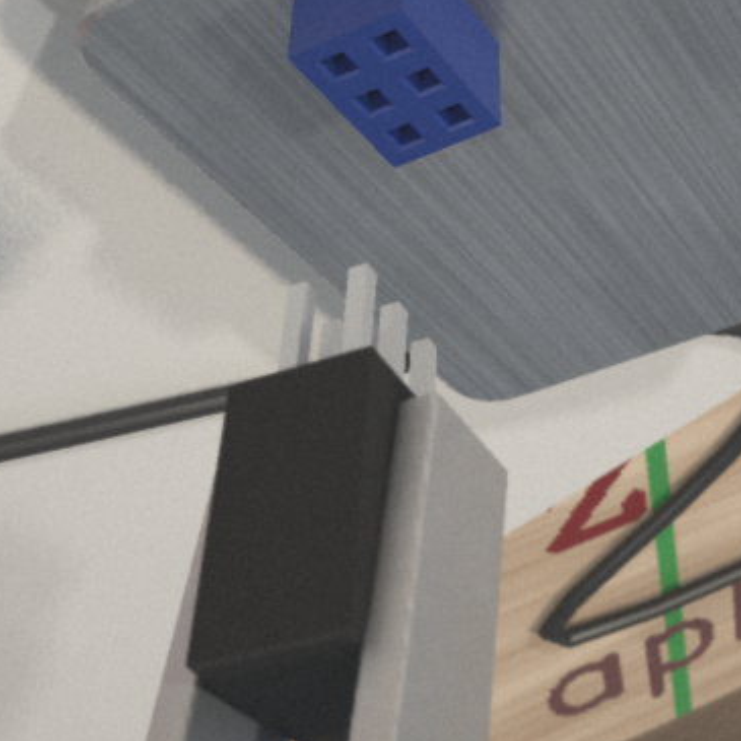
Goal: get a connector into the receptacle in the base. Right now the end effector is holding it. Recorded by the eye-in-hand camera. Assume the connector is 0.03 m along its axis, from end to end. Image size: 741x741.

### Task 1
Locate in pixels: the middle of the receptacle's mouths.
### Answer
(397, 93)
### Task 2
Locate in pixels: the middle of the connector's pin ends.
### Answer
(364, 318)
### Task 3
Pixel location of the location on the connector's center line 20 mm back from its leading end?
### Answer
(345, 553)
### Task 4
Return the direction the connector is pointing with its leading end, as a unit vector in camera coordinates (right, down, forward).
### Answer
[-0.05, -0.73, 0.68]
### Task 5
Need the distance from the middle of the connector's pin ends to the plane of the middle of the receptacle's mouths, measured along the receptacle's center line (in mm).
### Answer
21.7
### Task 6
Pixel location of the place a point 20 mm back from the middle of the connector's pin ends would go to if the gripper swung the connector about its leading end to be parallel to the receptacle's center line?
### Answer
(352, 558)
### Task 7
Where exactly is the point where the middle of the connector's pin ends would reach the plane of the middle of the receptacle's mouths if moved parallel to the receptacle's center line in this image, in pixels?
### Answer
(375, 113)
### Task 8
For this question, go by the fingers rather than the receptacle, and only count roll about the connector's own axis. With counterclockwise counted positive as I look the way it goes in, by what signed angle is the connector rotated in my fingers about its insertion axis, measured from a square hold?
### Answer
-5.5°
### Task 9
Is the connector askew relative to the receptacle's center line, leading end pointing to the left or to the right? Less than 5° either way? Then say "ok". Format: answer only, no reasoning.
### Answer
ok
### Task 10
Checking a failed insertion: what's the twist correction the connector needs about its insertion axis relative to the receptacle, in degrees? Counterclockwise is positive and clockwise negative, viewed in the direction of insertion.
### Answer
5.5°
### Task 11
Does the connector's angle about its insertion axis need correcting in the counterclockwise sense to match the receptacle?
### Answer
Yes.
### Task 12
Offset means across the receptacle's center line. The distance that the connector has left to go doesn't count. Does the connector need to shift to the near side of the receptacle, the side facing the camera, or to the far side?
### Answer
near
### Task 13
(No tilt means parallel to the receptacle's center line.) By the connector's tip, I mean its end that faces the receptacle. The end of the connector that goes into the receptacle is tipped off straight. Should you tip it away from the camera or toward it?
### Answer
toward
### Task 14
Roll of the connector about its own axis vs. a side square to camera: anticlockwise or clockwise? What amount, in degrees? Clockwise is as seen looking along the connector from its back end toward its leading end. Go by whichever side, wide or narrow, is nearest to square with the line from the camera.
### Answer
30.9° anticlockwise
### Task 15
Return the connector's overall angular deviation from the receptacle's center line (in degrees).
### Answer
2.6
